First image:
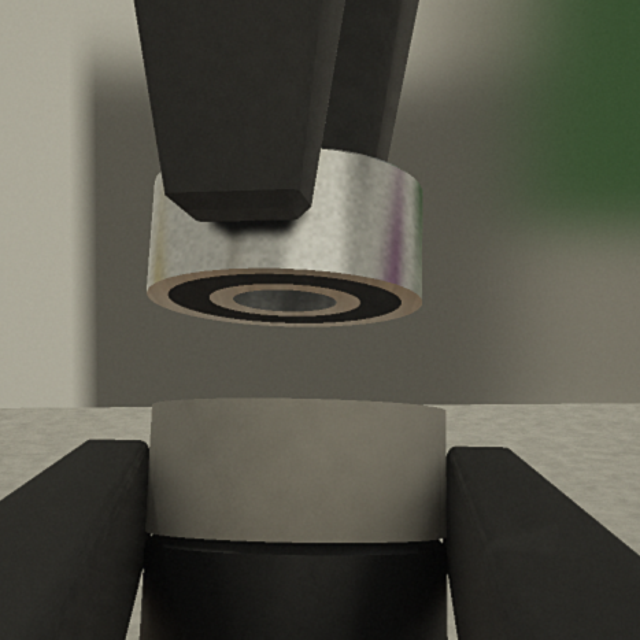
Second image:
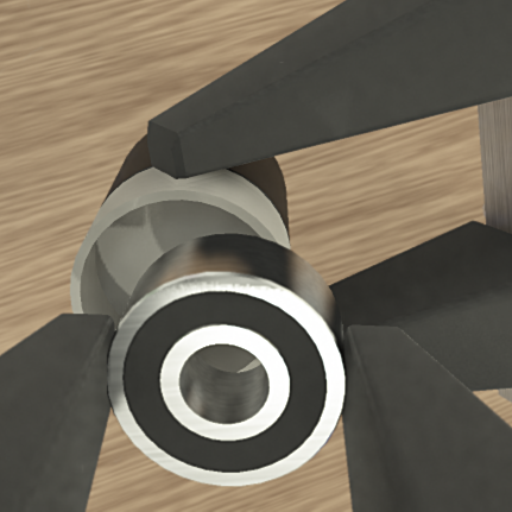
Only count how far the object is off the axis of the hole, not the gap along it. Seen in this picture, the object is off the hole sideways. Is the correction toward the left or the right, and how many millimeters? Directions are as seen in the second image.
Toward the left, 9 mm
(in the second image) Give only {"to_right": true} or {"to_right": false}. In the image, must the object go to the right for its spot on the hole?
{"to_right": false}
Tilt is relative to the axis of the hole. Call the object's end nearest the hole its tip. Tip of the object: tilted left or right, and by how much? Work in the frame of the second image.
Right by 2.9°
